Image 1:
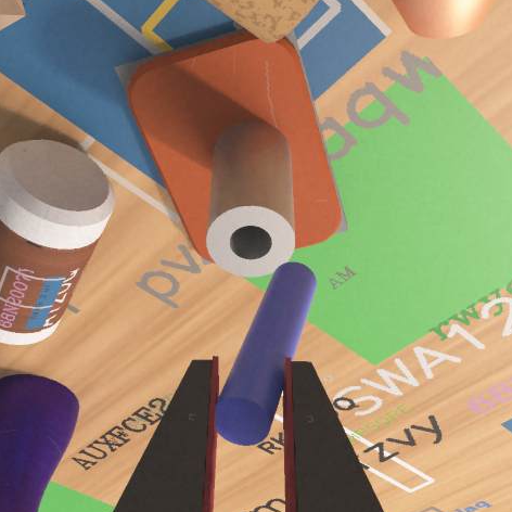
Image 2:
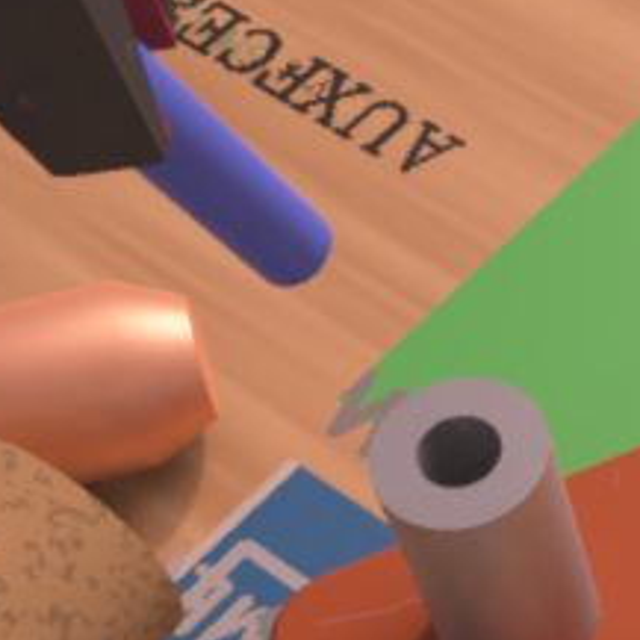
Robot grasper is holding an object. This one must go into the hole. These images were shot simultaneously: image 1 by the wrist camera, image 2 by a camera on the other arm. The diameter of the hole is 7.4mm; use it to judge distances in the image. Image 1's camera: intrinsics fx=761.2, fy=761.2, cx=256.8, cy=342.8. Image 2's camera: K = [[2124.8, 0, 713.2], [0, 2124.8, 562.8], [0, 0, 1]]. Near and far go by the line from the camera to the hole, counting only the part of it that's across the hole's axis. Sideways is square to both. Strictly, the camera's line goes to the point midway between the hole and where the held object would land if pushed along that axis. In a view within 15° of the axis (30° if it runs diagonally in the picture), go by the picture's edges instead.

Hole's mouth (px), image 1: (250, 242)
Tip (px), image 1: (294, 282)
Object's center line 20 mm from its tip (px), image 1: (266, 354)
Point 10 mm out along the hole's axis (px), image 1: (250, 279)
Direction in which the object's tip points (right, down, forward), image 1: [0.21, -0.52, 0.83]
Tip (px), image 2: (292, 247)
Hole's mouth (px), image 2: (458, 451)
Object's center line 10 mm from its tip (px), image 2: (229, 190)
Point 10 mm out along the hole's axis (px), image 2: (433, 381)
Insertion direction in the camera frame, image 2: [0.10, 0.52, 0.85]
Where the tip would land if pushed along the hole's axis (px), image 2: (357, 402)
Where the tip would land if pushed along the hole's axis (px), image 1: (290, 201)
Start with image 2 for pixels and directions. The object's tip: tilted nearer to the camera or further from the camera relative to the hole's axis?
Further
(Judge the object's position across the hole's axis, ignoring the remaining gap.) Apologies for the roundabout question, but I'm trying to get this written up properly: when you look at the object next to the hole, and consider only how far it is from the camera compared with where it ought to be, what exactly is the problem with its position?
It's too far from the camera
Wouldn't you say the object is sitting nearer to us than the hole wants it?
No
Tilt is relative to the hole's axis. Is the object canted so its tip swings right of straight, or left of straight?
Right
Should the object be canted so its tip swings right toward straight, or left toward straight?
Left
